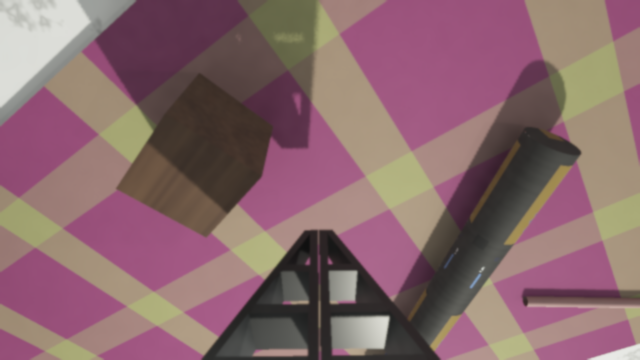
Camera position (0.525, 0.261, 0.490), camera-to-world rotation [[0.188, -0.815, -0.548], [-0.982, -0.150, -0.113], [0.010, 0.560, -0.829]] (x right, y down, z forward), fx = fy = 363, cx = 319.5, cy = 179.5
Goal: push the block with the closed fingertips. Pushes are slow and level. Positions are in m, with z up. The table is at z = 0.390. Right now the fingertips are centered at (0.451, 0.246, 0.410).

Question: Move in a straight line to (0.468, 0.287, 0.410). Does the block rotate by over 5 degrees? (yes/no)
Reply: yes
